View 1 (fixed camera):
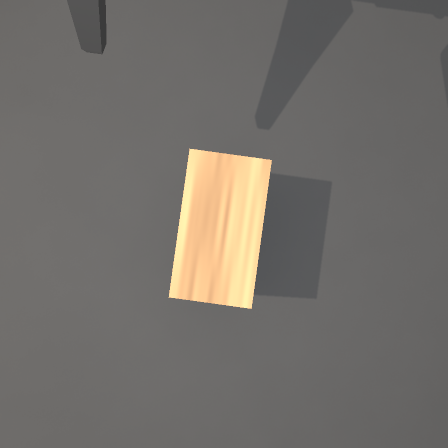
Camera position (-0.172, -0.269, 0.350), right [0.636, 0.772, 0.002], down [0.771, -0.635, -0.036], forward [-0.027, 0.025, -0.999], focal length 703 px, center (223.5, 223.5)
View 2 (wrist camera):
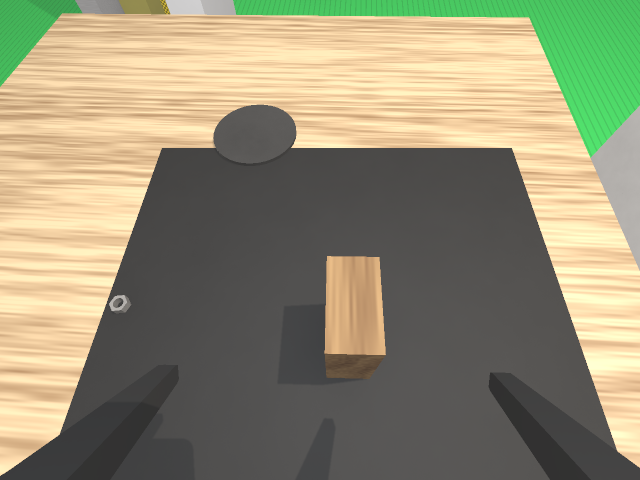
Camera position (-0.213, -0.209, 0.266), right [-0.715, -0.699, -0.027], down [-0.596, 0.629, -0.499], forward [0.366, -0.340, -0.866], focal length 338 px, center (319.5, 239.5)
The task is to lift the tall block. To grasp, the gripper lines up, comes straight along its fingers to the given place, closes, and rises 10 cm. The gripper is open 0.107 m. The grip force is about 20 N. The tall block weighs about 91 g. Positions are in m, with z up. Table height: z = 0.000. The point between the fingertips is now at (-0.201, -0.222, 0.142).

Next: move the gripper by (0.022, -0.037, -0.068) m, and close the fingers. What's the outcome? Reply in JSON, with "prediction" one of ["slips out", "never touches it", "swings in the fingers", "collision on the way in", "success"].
{"prediction": "success"}
